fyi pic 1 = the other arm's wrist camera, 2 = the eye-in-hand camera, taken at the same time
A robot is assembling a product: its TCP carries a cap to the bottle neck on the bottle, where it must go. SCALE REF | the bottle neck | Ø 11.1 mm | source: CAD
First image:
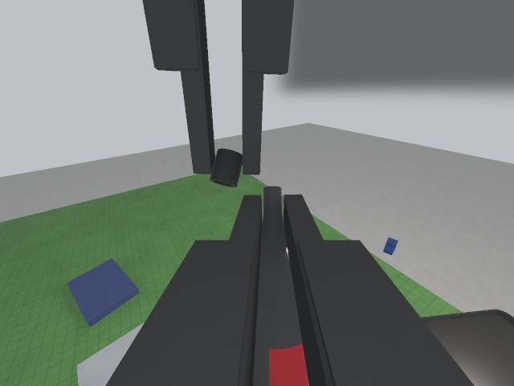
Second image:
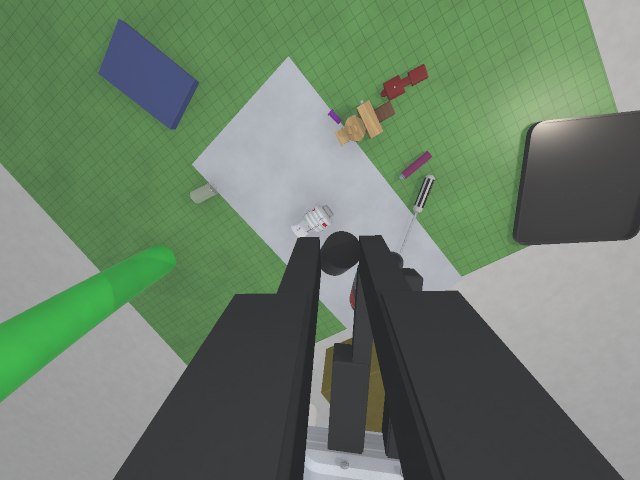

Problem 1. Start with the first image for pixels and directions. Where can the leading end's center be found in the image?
(223, 183)
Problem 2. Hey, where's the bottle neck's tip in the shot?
(272, 187)
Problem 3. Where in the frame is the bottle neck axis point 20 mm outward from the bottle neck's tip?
(271, 156)
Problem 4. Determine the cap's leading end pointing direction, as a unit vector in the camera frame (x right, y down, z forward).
[-0.22, 0.96, -0.14]
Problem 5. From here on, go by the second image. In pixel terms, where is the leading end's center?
(333, 259)
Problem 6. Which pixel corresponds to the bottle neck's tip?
(392, 261)
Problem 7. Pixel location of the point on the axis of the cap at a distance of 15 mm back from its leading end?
(340, 251)
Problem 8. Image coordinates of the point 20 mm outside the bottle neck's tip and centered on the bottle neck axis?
(401, 249)
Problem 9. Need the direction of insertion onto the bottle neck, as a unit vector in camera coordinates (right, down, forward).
[0.07, 0.35, 0.93]
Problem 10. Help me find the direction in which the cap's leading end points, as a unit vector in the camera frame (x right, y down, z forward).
[-0.16, 0.29, 0.94]
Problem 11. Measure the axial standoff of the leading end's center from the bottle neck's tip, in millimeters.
2.7 mm
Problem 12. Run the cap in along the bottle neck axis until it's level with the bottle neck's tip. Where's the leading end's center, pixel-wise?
(333, 260)
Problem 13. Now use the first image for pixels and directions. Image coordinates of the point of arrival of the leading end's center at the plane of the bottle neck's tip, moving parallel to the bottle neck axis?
(223, 188)
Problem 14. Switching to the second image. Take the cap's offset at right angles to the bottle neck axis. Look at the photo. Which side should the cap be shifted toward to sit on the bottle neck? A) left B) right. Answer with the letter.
B
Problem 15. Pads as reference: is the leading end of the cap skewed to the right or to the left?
Left
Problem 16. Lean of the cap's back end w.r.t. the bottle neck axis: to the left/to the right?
Right
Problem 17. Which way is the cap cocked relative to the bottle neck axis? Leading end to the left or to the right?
Left
